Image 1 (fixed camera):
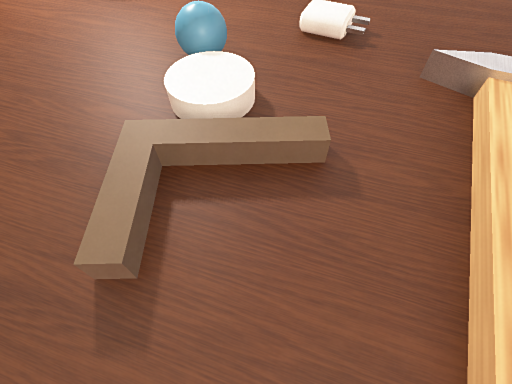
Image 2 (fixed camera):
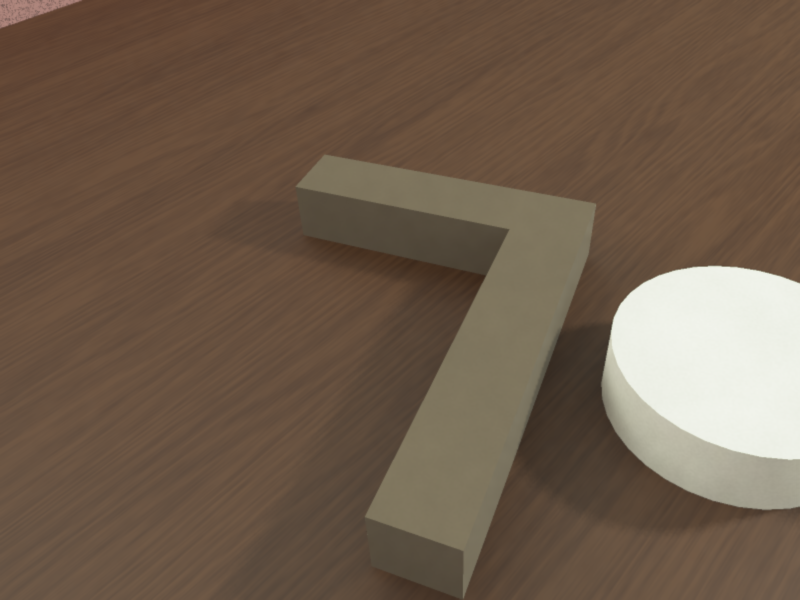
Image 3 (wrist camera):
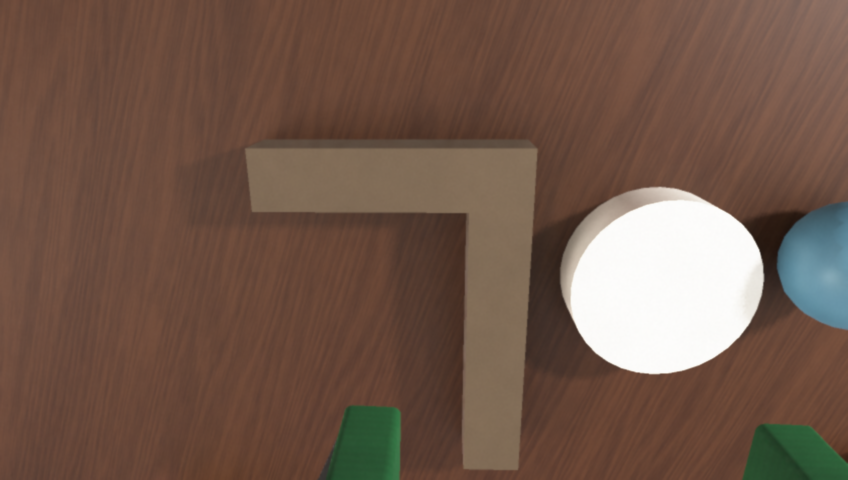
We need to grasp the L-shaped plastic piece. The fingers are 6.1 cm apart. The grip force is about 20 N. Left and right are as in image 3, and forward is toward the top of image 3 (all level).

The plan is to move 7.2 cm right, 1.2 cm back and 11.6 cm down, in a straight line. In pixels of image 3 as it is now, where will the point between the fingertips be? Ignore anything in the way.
(691, 283)

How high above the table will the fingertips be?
1.4 cm

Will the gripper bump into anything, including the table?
Yes

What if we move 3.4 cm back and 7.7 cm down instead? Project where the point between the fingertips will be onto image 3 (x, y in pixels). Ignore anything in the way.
(510, 387)

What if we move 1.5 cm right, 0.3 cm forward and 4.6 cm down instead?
(590, 334)
